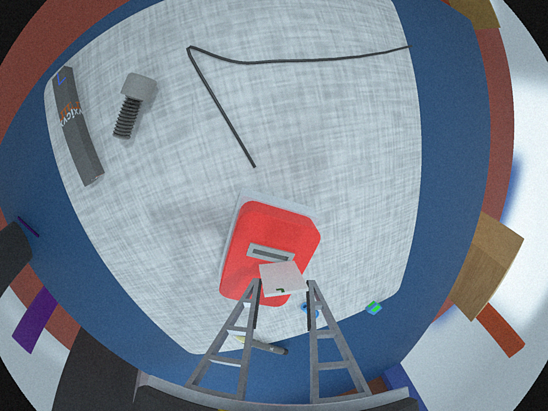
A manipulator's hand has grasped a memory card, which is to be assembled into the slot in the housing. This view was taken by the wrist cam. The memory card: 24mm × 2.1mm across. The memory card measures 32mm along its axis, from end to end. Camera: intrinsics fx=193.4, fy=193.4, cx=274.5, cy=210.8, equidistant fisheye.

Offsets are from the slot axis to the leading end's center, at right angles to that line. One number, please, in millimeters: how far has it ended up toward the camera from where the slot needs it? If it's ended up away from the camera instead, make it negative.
-3.7 mm
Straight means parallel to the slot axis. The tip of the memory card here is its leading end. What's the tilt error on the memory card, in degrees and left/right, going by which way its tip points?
4.8° left
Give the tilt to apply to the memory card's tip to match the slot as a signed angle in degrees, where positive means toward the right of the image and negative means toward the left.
+4.8°
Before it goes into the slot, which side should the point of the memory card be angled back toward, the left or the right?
It should be angled back toward the right.
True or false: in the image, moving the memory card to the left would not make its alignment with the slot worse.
True
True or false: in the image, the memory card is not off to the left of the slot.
True
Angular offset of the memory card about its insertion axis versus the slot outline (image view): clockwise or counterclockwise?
counterclockwise
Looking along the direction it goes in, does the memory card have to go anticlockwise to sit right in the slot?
No
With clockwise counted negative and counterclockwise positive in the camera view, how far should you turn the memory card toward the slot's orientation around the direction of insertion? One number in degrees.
-20.6°
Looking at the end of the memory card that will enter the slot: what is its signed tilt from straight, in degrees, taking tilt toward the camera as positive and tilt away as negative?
-7.4°
